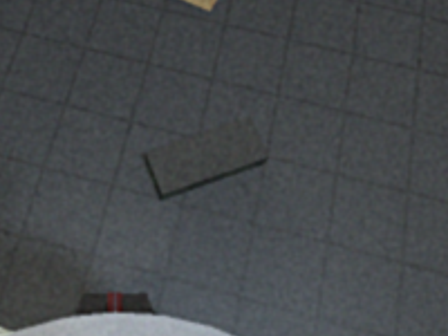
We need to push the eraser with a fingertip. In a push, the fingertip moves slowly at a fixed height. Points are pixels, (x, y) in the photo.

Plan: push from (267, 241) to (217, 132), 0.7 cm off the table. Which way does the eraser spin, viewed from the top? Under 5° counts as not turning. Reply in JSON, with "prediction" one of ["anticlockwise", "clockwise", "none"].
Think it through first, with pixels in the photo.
In the photo, it goes mostly up.
The center of mass is at (205, 158).
The push's line passes right of the center of mass.
Pushing up, right of the center of mass, turns it counterclockwise.
Answer: {"prediction": "anticlockwise"}
